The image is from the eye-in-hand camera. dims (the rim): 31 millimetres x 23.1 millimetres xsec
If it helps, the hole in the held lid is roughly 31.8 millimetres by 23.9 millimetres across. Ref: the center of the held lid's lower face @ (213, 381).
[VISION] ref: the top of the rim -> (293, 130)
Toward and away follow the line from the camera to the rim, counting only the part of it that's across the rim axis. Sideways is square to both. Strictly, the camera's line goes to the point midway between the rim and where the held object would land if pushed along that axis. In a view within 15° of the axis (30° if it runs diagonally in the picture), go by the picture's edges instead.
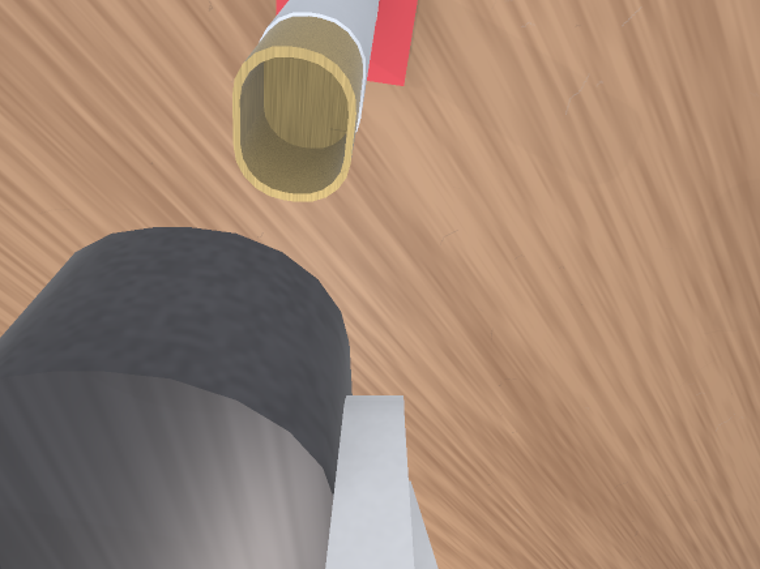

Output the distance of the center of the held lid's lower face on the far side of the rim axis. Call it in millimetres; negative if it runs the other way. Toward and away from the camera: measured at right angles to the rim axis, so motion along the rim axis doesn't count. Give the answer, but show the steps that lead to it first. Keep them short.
Leading end at (213, 381), rim at (293, 130)
Gap along the axis ≈ 64.7 mm
Pushed straight on, it lands at (305, 126)
Its miss has a component of 8.3 px nearer to the camera
Scale that way ≈ 4.84 px/mm
Offset = 8.3 / 4.84 = 1.7 mm
Answer: -1.7
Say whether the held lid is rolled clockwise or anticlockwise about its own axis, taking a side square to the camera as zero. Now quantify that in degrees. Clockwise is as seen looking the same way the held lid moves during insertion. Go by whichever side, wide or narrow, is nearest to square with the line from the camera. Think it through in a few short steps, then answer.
Across its leading end, its midline runs from (74, 381) to (351, 381)
Square to the camera, that would run from (67, 339) to (342, 419)
So it's rolled about 24° anticlockwise
Answer: 24° anticlockwise
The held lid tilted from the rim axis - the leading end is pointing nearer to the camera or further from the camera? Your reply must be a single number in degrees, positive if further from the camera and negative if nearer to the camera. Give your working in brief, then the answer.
If it were straight, the held lid would be seen about 50° from end-on
It's seen about 48° from end-on
Its tail end leans 50 - 48 = 2° nearer to the camera, so its leading end points further from the camera
Answer: 2
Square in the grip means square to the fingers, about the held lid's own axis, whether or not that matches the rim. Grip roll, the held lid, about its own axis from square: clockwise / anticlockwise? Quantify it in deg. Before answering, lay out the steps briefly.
Across its leading end, its midline runs from (74, 381) to (351, 381)
Square in the fingers, that would run from (74, 381) to (351, 381)
So it's rolled about 0°
Answer: 0°
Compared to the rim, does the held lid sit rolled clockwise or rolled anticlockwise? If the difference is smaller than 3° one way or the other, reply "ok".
anticlockwise
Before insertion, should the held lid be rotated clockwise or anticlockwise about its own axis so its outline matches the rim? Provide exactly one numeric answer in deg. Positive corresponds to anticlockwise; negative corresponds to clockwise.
-8
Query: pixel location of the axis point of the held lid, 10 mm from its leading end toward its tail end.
(181, 470)
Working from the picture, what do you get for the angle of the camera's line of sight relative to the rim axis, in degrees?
24
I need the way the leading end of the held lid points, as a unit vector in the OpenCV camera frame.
[0.00, -0.56, 0.83]
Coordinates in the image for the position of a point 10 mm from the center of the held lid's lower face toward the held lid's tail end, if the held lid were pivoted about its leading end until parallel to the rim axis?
(180, 472)
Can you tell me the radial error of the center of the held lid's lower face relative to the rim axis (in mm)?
2.4
